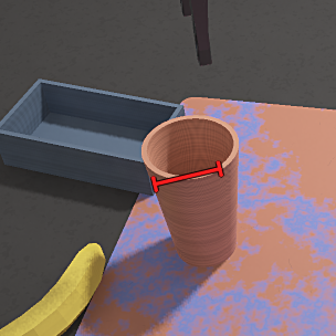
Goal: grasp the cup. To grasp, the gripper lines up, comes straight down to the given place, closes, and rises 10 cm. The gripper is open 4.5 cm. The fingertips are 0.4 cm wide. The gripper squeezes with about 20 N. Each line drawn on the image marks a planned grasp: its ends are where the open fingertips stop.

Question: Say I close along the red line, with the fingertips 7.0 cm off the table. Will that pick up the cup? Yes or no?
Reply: No
